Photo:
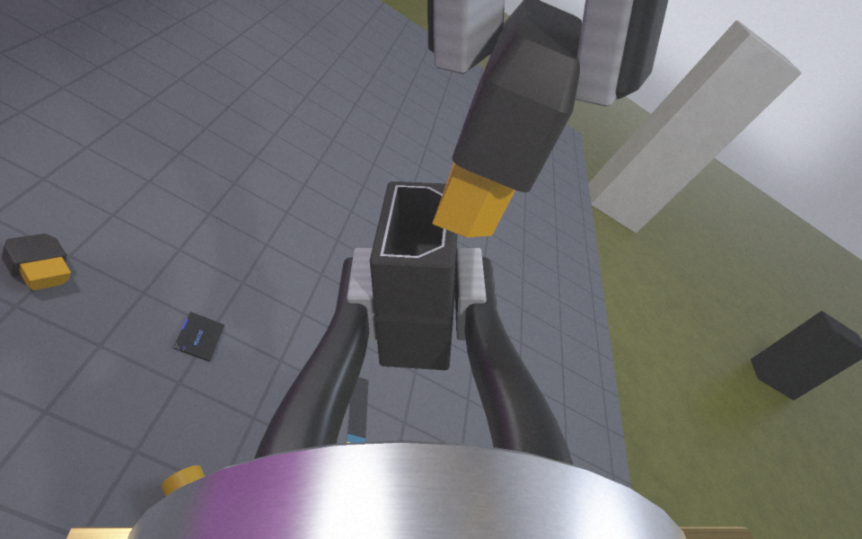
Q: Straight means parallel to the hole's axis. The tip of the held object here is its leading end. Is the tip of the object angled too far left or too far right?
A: Too far left
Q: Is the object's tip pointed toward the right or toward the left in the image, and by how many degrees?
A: Toward the left, 19°
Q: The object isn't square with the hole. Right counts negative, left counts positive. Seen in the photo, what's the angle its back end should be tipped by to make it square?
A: 19°
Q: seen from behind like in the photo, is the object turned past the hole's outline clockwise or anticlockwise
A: clockwise
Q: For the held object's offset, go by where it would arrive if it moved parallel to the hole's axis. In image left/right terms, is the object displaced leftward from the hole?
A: No
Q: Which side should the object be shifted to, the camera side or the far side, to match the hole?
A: The far side, 10 mm.
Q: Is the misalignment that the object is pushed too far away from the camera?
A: No
